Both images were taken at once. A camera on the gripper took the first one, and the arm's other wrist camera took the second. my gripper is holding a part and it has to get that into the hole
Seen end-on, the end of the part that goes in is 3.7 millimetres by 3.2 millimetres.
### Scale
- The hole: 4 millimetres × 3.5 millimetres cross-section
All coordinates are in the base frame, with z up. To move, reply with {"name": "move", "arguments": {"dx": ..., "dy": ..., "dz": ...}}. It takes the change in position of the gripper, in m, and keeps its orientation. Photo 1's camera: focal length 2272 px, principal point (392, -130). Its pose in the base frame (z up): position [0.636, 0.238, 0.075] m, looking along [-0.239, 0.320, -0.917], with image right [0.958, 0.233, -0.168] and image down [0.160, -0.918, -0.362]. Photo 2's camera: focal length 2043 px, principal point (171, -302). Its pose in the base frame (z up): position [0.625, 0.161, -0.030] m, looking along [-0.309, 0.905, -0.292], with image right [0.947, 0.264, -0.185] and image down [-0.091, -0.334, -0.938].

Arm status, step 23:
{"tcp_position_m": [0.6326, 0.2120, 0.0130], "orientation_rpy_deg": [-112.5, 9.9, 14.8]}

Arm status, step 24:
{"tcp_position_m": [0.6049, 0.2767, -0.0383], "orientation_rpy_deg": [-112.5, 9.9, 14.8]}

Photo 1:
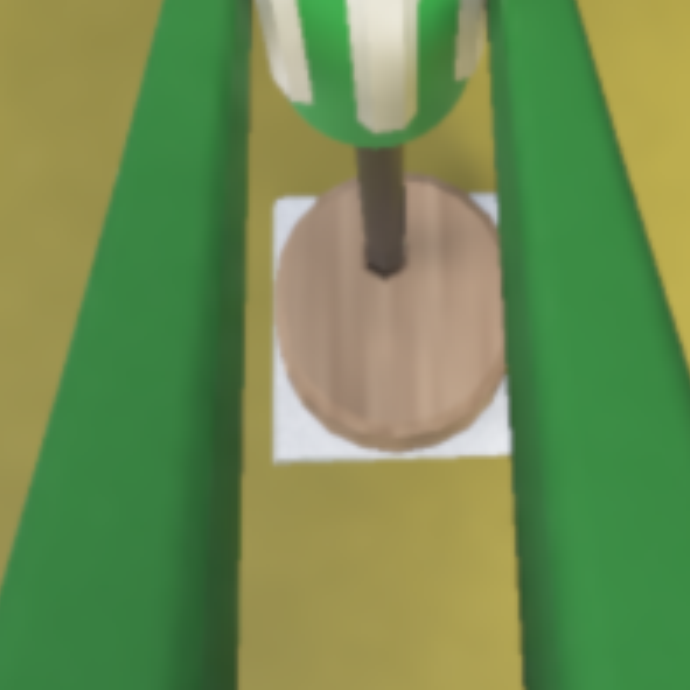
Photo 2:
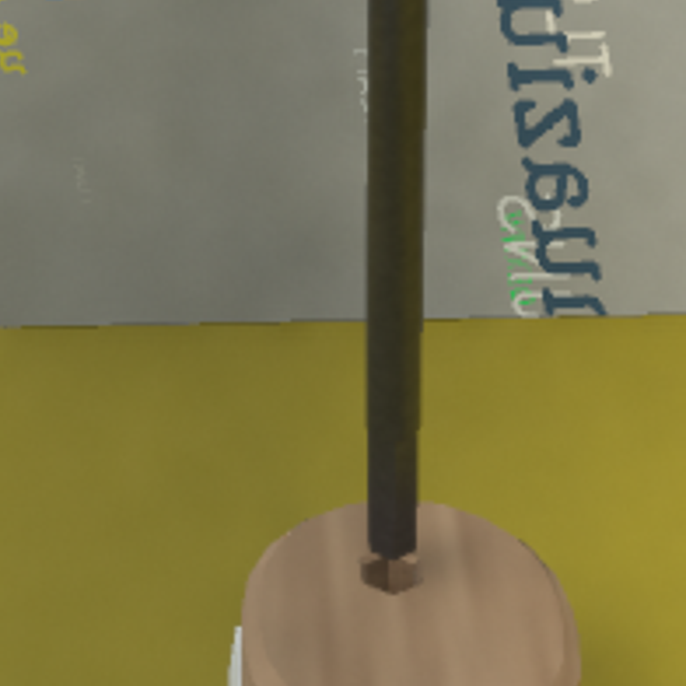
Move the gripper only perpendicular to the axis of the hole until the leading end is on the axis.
{"name": "move", "arguments": {"dx": 0.0000, "dy": 0.0000, "dz": 0.0000}}
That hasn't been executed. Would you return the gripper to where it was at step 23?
{"name": "move", "arguments": {"dx": 0.0277, "dy": -0.0647, "dz": 0.0513}}
